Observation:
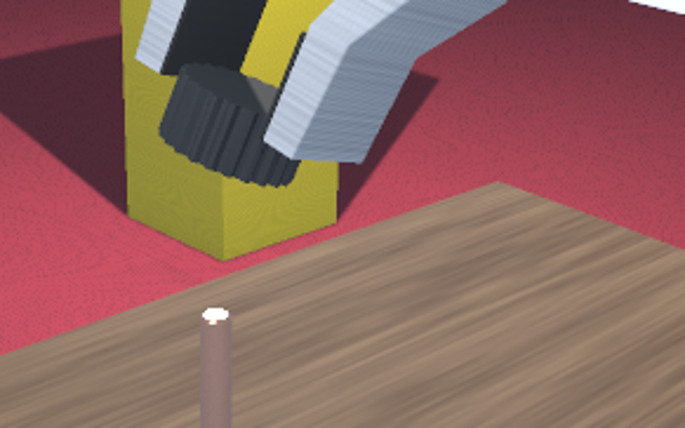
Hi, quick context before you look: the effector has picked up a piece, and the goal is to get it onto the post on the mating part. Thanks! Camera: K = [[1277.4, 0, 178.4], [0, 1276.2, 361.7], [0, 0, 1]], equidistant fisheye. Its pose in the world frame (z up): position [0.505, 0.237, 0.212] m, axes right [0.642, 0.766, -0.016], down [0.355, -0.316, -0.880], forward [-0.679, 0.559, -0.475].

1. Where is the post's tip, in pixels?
[215, 314]

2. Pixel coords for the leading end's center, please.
[225, 154]

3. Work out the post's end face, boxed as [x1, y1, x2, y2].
[203, 308, 228, 319]

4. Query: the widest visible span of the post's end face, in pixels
25

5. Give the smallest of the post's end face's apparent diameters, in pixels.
11

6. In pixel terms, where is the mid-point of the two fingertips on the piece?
[246, 108]

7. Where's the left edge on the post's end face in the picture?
[203, 314]

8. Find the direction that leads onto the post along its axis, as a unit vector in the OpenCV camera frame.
[0.02, 0.88, 0.48]

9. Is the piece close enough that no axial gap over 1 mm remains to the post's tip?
no

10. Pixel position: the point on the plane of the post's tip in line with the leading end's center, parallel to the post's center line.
[225, 311]

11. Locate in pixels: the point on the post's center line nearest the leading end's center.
[215, 156]

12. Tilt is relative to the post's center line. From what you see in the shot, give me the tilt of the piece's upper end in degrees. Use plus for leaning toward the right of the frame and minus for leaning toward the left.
21°

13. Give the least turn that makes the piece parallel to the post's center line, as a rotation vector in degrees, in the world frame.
[17, -13, 0]

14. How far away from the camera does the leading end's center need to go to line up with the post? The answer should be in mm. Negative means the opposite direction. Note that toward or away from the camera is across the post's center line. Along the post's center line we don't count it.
-1.5

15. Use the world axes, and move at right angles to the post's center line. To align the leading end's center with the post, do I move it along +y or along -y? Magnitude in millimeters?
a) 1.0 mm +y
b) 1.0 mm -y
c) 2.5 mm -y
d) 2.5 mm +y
c

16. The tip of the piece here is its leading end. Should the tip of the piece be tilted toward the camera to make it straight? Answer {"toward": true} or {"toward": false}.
{"toward": false}

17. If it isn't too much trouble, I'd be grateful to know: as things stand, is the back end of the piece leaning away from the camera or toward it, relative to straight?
Away

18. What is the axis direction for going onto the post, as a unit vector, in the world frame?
[0.00, 0.00, -1.00]
